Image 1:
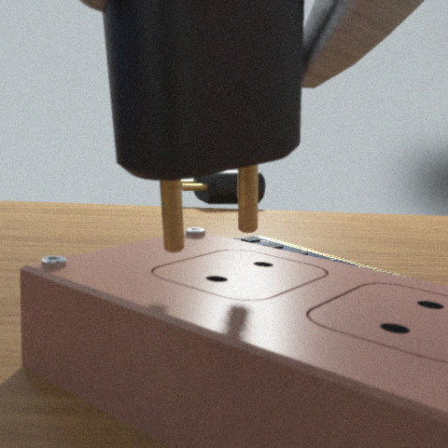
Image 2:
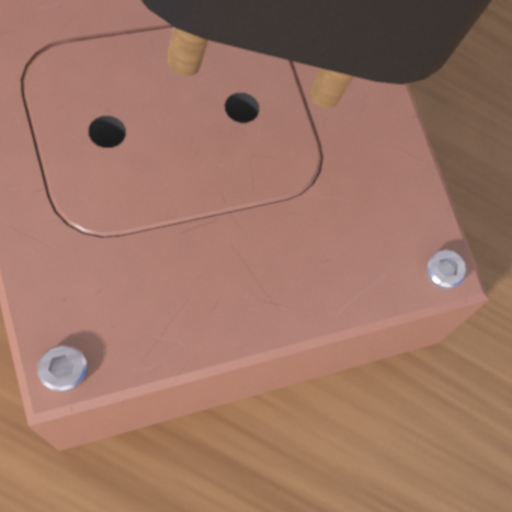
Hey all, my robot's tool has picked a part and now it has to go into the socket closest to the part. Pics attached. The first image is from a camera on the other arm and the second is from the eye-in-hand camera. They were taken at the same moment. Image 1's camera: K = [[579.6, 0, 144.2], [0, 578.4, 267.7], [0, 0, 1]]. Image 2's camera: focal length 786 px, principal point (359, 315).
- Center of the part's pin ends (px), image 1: (212, 239)
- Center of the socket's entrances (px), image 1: (241, 271)
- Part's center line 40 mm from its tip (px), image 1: (206, 43)
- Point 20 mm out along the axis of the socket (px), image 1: (248, 185)
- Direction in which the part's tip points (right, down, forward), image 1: [0.07, 0.92, 0.39]
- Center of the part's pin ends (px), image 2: (255, 80)
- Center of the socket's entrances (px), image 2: (176, 119)
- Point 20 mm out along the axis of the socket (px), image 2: (174, 30)
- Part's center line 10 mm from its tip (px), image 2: (275, 32)
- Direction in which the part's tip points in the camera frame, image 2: [-0.36, 0.33, 0.88]
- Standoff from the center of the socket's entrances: 8.7 mm
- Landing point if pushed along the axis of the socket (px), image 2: (250, 115)
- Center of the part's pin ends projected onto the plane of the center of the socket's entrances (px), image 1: (209, 278)

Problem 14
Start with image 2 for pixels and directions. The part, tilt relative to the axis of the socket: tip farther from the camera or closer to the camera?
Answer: Closer

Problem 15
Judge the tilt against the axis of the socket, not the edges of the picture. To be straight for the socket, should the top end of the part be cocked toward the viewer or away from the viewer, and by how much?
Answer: Toward the viewer, 3.3°

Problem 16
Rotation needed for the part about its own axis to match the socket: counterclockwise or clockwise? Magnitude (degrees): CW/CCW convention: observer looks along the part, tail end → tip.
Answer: Counterclockwise, 19.9°

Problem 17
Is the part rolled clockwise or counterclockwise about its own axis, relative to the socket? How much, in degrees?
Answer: Clockwise, 19.9°

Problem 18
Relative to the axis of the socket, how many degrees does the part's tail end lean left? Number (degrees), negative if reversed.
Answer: -9.1

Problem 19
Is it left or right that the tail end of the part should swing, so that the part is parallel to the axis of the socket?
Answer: Left

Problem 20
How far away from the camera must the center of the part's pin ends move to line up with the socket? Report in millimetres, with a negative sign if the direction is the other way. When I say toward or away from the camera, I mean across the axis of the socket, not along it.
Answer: -1.9

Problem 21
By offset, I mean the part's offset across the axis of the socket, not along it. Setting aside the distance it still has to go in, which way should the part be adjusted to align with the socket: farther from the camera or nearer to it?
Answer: Nearer

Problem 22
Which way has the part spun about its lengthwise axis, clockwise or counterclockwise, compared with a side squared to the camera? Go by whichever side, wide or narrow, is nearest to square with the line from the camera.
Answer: Counterclockwise

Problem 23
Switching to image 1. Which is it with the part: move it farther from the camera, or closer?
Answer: Move it farther from the camera, 7.8 mm.

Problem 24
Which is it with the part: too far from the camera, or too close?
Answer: Too close to the camera, 7.8 mm.
